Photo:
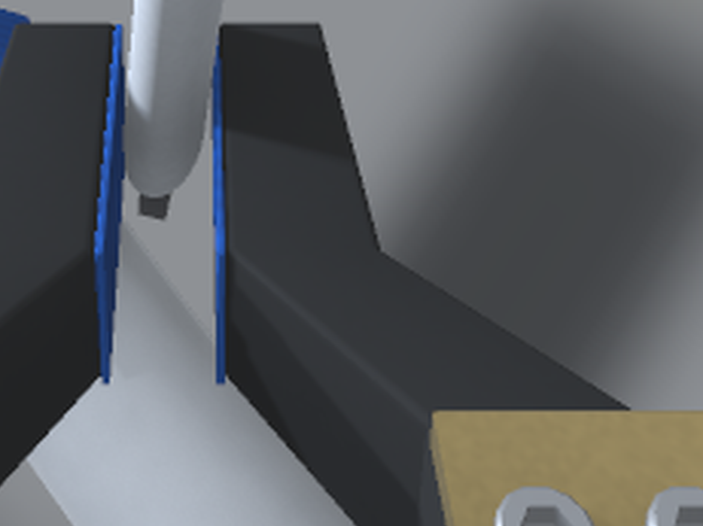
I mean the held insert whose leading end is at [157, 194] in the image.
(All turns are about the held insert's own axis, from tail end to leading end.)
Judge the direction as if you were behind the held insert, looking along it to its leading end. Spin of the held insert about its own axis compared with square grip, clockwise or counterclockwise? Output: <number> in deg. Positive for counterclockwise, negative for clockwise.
-12
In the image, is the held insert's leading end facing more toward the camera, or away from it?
away
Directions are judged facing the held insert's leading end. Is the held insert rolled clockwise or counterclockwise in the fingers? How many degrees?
counterclockwise, 12°
